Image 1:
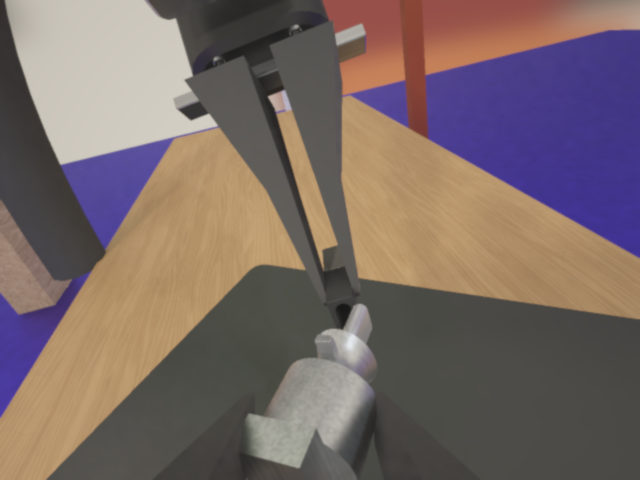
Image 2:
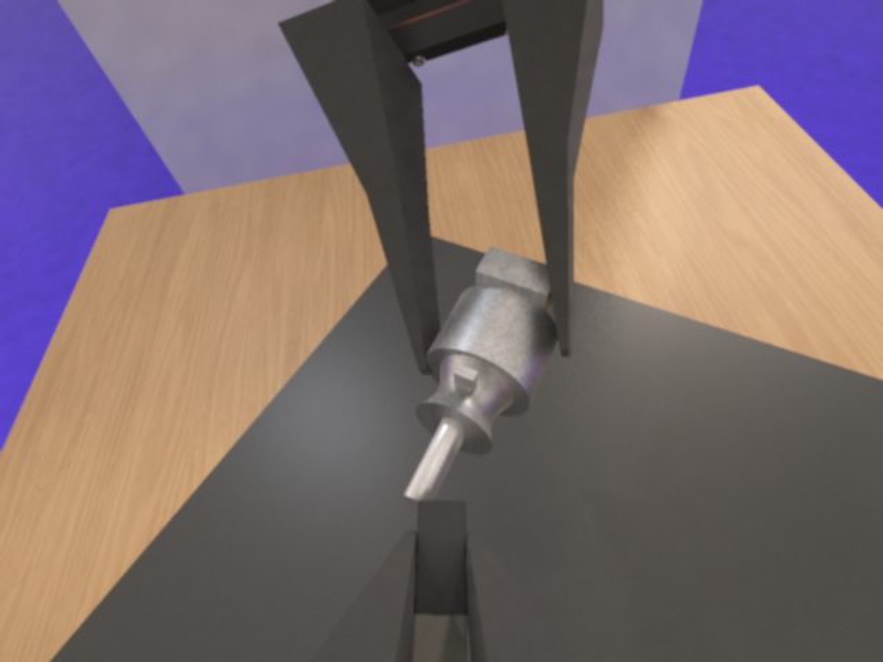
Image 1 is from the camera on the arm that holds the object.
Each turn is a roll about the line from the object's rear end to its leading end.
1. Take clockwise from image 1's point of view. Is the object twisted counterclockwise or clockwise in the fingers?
counterclockwise
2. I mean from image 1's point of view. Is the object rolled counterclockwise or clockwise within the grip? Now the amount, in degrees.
18.2° counterclockwise
